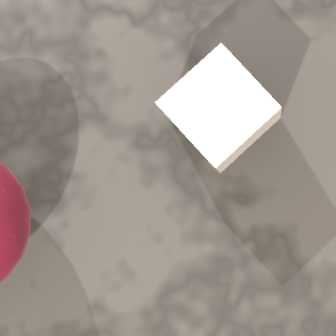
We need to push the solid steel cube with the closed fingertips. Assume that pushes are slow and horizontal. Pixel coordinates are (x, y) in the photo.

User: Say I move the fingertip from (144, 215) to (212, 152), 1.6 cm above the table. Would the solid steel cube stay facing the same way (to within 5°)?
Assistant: No
